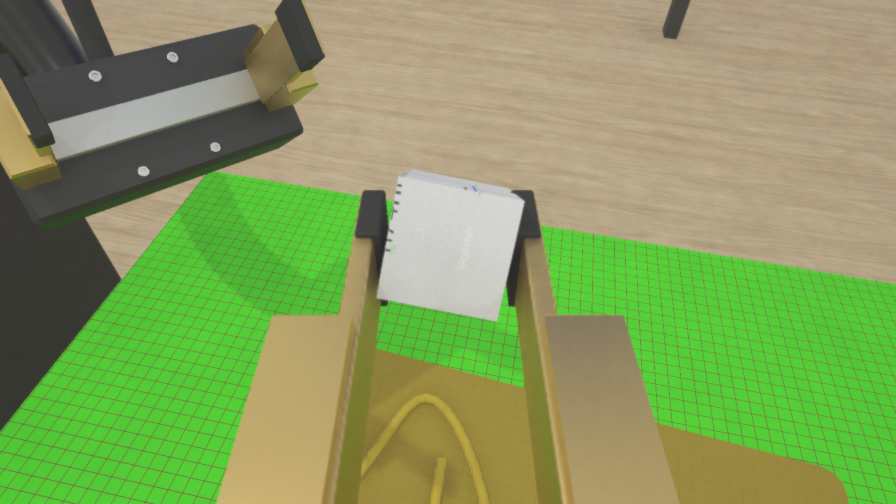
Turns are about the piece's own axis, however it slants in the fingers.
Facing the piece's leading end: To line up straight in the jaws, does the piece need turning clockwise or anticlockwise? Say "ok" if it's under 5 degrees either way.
clockwise

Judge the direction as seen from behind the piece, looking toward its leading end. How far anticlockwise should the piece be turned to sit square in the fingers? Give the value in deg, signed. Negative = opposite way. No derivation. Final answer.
11

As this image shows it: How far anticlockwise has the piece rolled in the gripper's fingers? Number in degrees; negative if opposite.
-11
